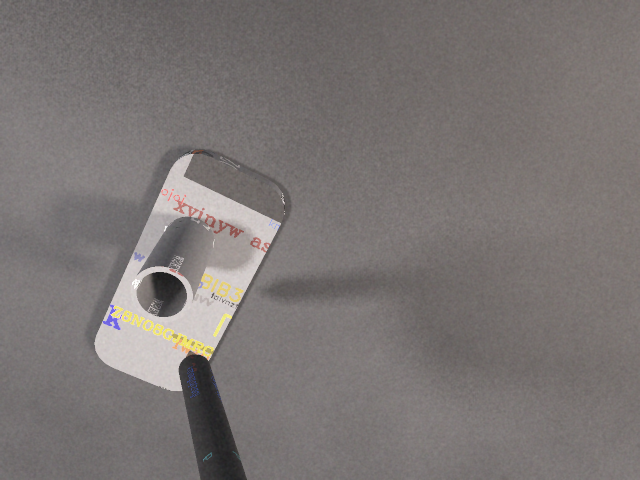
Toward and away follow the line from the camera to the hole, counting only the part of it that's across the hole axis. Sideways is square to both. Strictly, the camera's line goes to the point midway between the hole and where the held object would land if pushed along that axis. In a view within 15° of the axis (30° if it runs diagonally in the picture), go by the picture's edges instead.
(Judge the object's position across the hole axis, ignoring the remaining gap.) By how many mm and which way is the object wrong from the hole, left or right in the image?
13 mm right

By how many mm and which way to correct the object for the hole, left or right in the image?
13 mm left

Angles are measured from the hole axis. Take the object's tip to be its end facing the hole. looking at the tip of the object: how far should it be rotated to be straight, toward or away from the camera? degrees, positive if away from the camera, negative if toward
-13°

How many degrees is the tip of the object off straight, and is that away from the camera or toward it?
13°, away from the camera

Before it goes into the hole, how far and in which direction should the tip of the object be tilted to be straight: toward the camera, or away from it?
13° toward the camera

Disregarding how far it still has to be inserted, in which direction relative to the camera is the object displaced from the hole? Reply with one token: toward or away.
away

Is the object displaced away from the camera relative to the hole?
Yes

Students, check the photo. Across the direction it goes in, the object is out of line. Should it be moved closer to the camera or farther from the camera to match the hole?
Closer

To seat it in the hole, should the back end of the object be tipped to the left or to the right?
left
